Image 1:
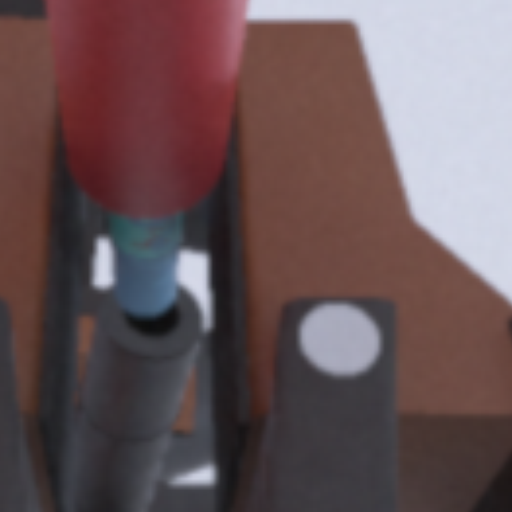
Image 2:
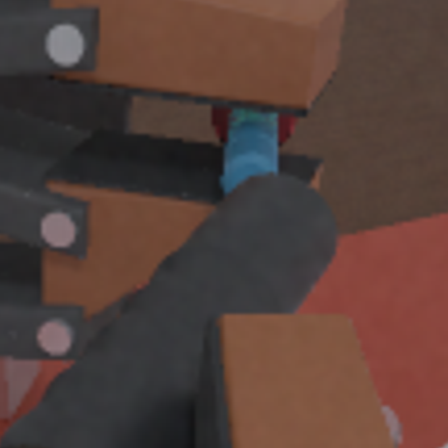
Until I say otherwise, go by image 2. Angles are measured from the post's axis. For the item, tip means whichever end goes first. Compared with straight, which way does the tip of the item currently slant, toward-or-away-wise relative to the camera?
Toward the camera

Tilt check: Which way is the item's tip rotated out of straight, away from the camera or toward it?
The tip is rotated 7° toward the camera.

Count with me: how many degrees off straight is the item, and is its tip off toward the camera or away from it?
7 degrees, toward the camera.

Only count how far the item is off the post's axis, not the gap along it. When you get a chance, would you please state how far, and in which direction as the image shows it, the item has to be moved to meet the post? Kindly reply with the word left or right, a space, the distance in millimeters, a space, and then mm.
left 3 mm

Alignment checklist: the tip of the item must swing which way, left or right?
left
